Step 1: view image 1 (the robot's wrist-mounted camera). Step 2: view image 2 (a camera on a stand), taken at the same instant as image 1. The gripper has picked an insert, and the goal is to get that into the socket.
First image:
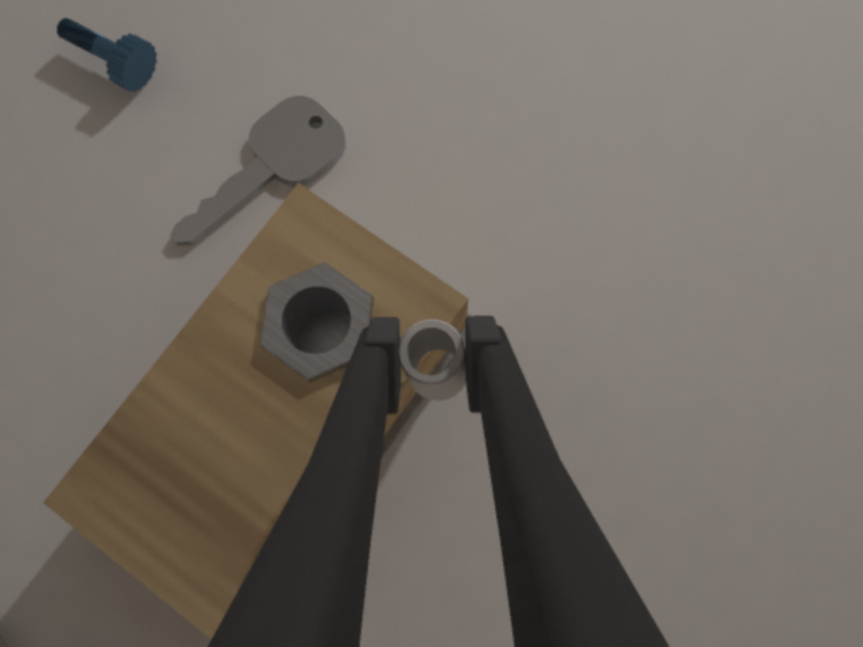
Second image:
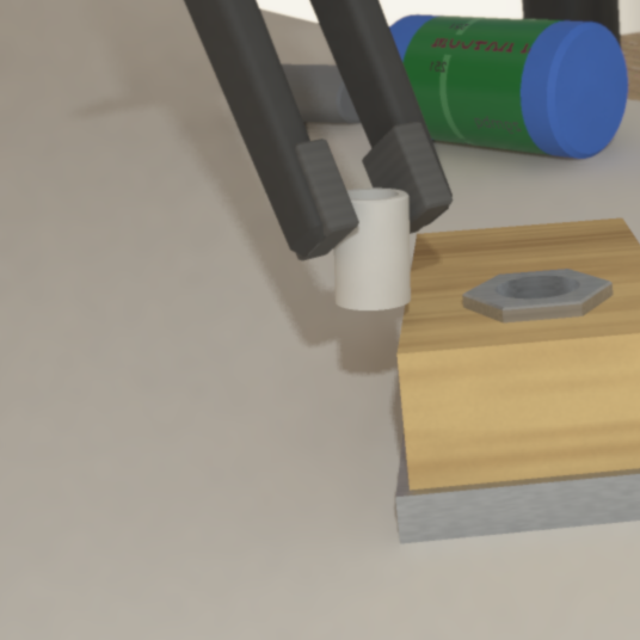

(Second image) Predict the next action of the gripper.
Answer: Tilt the insert's tail end 4° left, pivoting on its leading end. Move the insert 28 mm right and 5 mm farther from the camera. Then guide it straight in.
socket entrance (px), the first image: (316, 319)
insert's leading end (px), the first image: (438, 371)
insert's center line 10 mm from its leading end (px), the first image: (434, 360)
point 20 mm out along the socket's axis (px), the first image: (298, 295)
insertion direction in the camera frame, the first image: [0.03, 0.23, 0.97]
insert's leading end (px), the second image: (373, 300)
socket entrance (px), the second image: (537, 286)
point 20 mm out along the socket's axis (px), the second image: (530, 175)
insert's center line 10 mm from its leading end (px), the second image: (371, 242)
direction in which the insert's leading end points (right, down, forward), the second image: [-0.01, 0.98, 0.19]
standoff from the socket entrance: 2 mm
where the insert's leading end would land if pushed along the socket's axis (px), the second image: (374, 309)
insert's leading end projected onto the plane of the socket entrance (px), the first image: (438, 372)
